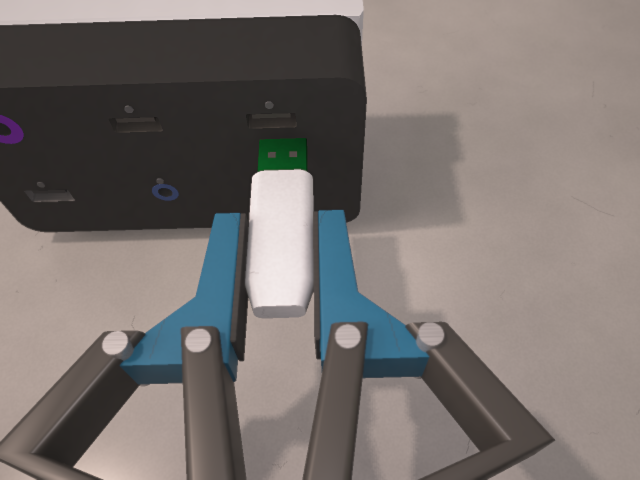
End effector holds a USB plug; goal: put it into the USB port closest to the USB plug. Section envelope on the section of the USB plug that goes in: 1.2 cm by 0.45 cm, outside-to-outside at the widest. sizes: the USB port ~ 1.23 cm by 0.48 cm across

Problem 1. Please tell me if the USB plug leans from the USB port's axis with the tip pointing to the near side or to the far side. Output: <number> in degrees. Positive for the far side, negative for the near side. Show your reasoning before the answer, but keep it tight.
Tip at (283, 144)
30 mm back along its center line: (281, 241)
If it were straight, that would be at (280, 241)
The difference has a component of 0.0 px to the far side
At about 2.49 px/mm, that's 0.0 / 2.49 = 0.0 mm
Its rear end leans asin(0.0 / 30) = 0° that way
Answer: 0
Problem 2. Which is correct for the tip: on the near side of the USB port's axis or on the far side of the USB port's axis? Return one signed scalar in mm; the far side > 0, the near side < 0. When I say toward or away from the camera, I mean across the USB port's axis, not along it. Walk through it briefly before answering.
Tip at (283, 144), USB port at (271, 120)
Gap along the axis ≈ 2.9 mm
Pushed straight in, it lands at (283, 136)
Its miss has a component of 14.5 px to the far side
Scale that way ≈ 2.9 px/mm
Offset = 14.5 / 2.9 = 5.0 mm
Answer: 5.0
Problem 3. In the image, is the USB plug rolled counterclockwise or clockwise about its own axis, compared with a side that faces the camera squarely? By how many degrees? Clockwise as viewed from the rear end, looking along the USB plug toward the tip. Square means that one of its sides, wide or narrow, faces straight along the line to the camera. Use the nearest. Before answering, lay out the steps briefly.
Across its tip, its midline runs from (260, 145) to (307, 143)
Square to the camera, that would run from (260, 143) to (307, 145)
So it's rolled about 6° counterclockwise
Answer: counterclockwise, 6 degrees
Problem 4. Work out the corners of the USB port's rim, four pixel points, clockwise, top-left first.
(245, 114), (295, 112), (296, 127), (248, 128)
